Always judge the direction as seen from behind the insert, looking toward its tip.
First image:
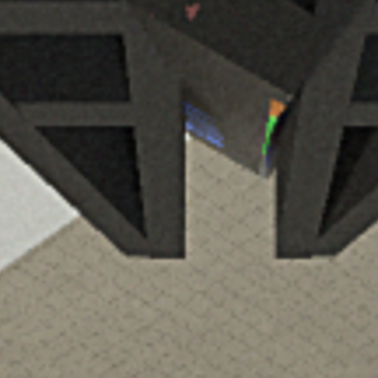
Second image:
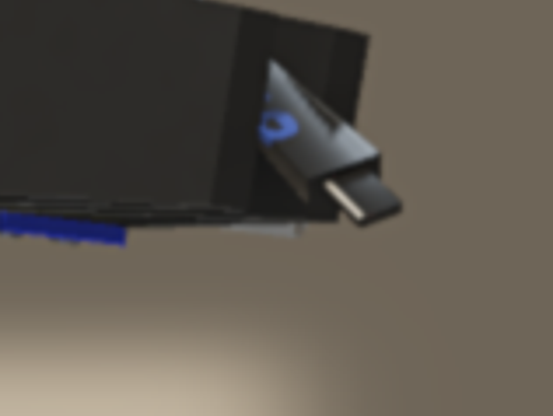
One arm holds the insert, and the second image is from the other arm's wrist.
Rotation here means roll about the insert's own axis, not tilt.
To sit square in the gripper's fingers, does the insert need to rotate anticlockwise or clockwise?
anticlockwise

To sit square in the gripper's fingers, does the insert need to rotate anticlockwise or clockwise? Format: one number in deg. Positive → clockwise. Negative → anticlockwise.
-29

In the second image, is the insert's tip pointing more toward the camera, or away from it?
toward
